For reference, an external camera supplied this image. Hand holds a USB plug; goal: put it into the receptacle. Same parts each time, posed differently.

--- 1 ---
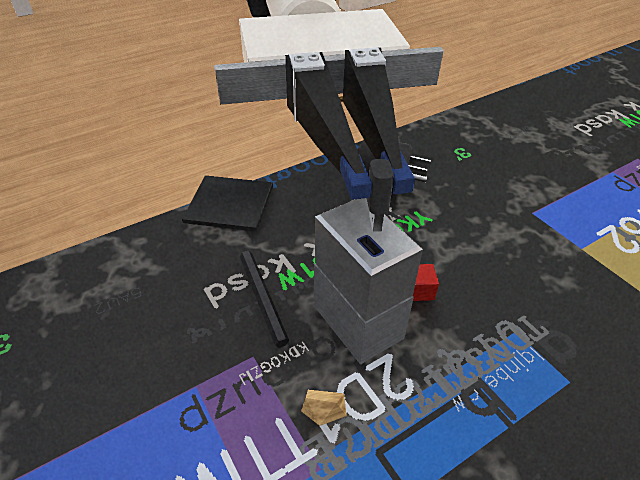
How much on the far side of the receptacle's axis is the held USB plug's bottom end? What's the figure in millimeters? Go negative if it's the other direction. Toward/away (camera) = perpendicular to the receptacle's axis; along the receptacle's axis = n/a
+4.3

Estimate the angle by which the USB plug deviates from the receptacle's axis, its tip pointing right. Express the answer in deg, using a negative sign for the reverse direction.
0

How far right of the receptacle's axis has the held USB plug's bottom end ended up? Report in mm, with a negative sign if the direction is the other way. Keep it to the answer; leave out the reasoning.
+1.2

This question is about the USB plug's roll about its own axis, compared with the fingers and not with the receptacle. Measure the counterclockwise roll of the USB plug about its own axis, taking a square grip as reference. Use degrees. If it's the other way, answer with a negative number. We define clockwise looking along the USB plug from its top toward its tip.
-7
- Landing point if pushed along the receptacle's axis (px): (373, 240)
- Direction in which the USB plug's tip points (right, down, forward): [0.00, 0.71, 0.71]

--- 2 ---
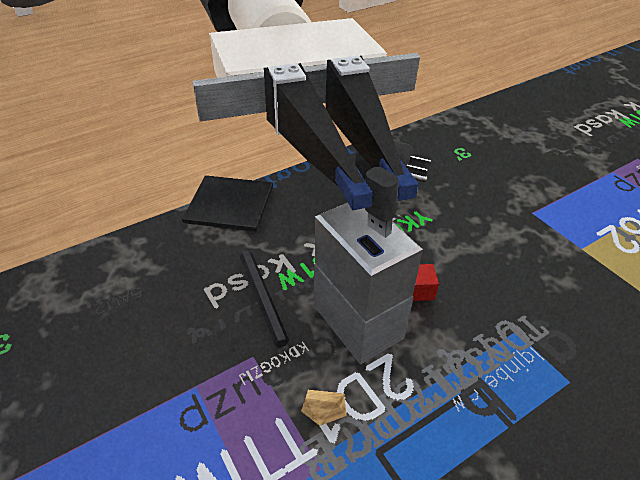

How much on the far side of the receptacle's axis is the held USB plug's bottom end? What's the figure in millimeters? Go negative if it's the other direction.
+0.7

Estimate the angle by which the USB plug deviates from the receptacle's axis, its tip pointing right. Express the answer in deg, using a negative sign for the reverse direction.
+3

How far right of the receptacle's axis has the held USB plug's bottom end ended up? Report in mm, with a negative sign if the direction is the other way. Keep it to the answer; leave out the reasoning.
+3.4

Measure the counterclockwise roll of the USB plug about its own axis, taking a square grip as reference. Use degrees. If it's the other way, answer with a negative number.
+25
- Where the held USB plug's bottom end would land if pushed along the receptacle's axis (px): (377, 245)
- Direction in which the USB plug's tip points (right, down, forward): [0.05, 0.68, 0.73]
